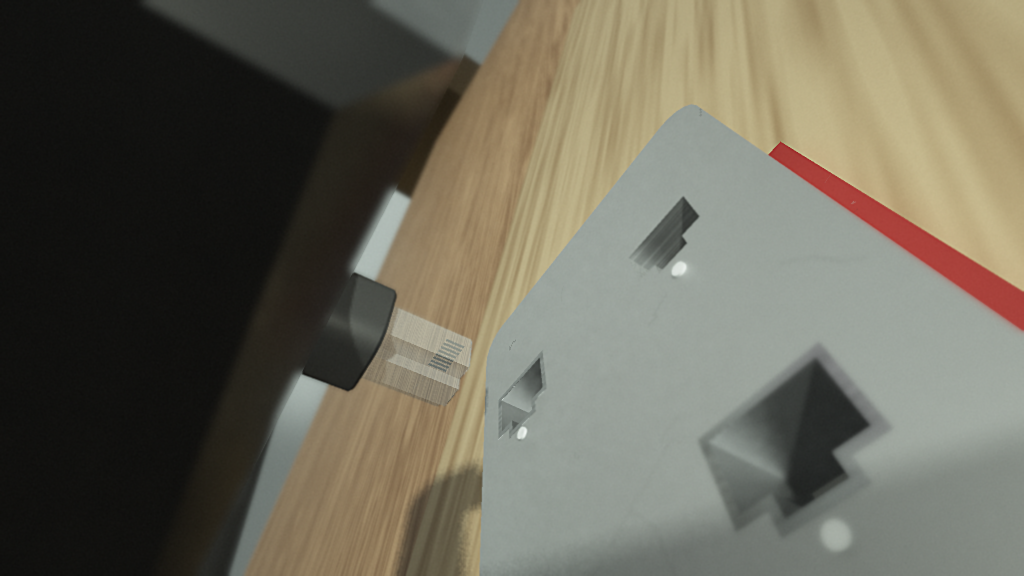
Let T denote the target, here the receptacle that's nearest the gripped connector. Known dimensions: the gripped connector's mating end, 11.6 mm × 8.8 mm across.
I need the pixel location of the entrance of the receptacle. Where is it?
[520, 394]

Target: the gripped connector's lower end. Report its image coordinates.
[455, 373]

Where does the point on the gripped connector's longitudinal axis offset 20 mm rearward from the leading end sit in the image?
[346, 329]

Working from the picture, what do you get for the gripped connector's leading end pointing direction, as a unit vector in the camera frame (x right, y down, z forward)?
[0.85, 0.42, 0.31]

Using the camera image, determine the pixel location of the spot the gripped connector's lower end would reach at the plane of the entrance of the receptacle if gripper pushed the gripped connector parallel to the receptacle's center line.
[508, 397]

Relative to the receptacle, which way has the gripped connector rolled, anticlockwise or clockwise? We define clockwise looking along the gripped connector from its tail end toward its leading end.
Clockwise

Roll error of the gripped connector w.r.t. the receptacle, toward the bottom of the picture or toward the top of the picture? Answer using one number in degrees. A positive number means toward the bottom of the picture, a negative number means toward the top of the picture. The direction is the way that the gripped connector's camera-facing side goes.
4

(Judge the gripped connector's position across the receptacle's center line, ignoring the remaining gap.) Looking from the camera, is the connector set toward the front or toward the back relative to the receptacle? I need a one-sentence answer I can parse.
It is set toward the back.

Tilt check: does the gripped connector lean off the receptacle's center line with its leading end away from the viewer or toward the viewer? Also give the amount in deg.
0°

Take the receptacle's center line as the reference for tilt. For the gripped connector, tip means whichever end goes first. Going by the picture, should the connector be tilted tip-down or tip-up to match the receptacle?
tip-down

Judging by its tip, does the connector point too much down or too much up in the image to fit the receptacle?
up

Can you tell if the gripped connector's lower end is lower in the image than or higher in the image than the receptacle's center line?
Lower

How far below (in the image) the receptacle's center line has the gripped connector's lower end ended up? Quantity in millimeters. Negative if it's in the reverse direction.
1.5
